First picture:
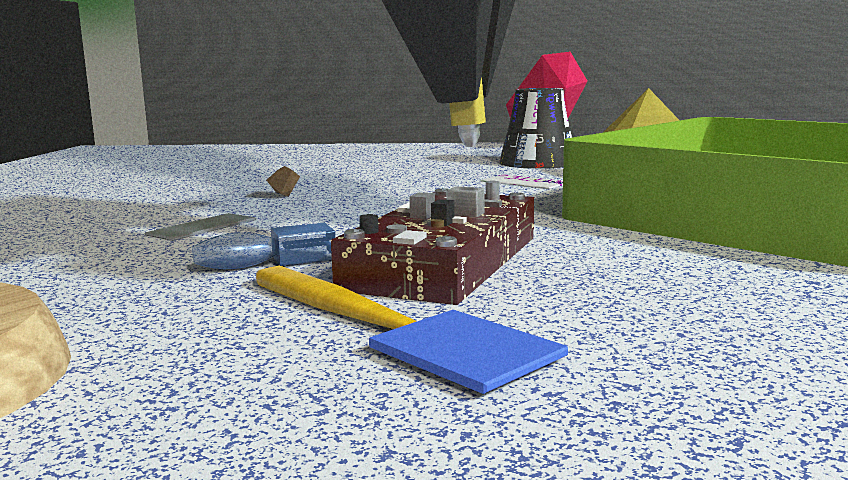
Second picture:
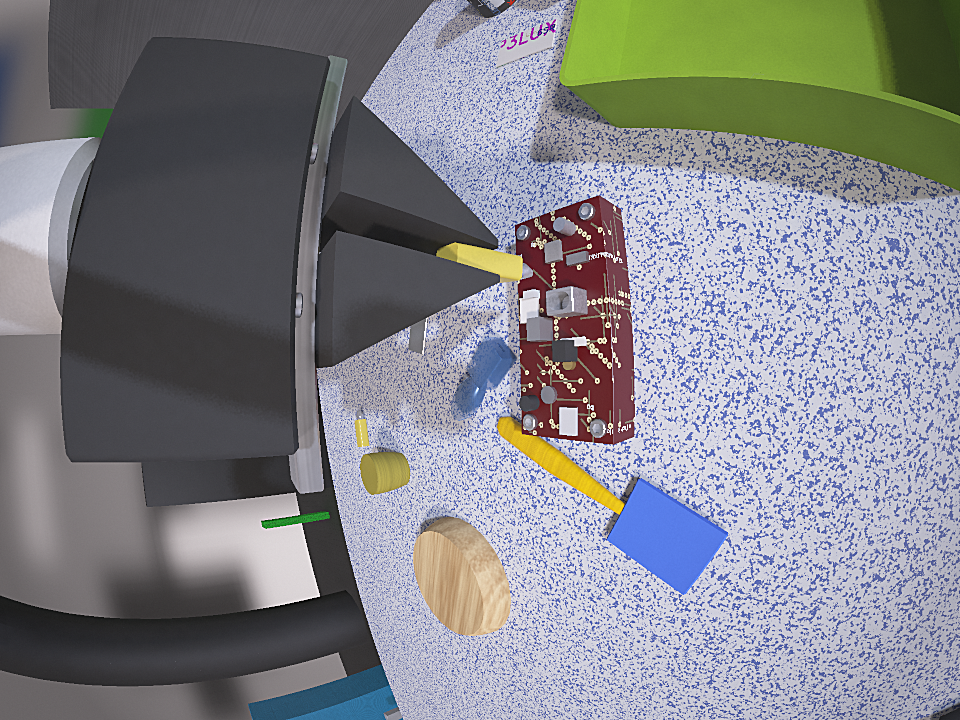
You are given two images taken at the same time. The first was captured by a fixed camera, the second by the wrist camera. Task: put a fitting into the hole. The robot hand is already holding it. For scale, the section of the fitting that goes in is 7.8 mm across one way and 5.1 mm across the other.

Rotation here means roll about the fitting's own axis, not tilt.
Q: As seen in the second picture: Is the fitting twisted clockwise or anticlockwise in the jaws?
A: clockwise
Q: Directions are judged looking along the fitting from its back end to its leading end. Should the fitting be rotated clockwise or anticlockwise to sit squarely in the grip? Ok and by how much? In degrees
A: anticlockwise, 6°
